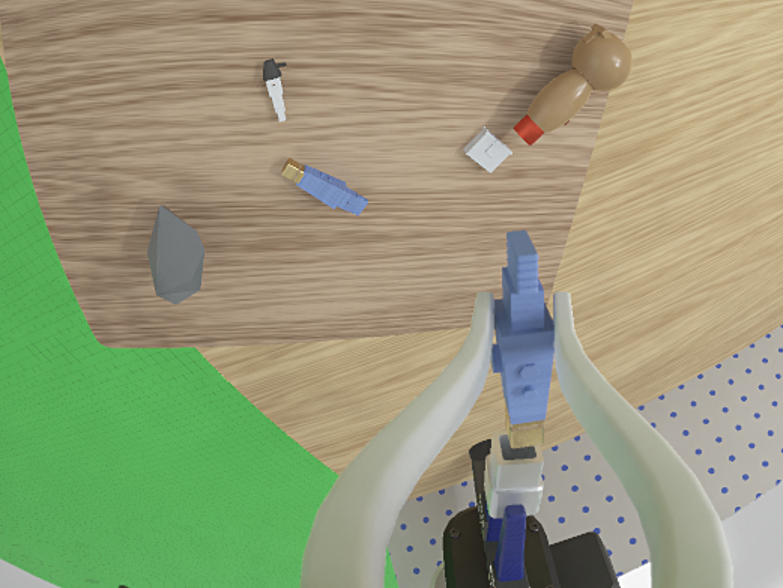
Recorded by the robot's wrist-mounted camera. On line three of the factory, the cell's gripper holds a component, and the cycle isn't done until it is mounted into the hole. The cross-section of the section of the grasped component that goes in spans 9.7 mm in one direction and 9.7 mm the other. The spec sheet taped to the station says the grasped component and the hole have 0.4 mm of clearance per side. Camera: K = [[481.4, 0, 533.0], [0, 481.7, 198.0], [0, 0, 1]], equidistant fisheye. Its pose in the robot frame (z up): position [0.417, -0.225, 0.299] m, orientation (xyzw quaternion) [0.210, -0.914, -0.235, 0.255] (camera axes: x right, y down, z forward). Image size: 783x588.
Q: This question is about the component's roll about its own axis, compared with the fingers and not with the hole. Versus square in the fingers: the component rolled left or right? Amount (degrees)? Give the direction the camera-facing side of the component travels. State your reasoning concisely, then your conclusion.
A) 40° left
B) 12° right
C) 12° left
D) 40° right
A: Across its tip, its midline runs from x=509, y=437 to x=539, y=433
Square in the fingers, that would run from x=508, y=435 to x=539, y=435
So it's rolled about 12° right
=> B
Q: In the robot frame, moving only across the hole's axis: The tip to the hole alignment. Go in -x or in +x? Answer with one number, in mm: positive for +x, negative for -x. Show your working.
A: Move right ≈ -1.6 mm, along [-0.79, -0.41, 0.46]
Move away from the camera ≈ 1.3 mm, along [-0.50, -0.02, -0.87]
x: -1.6 × -0.79 + 1.3 × -0.5 = 0.6 mm
=> +0.6
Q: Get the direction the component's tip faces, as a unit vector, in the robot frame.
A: [-0.44, 0.86, 0.24]
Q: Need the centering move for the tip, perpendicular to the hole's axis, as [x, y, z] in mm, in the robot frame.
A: [0.6, 0.6, -1.9]
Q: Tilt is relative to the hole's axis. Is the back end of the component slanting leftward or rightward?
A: It slants leftward.
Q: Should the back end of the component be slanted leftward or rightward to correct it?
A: It should be slanted rightward.
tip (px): x=524, y=435
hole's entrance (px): x=517, y=446
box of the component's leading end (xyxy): [506, 422, 543, 448]
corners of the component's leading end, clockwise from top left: x=506, y=426, x=536, y=422, x=543, y=444, x=511, y=448
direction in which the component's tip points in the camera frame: [0.00, 0.94, 0.35]
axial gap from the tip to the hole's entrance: 7.4 mm
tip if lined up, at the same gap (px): x=519, y=431
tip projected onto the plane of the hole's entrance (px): x=522, y=450
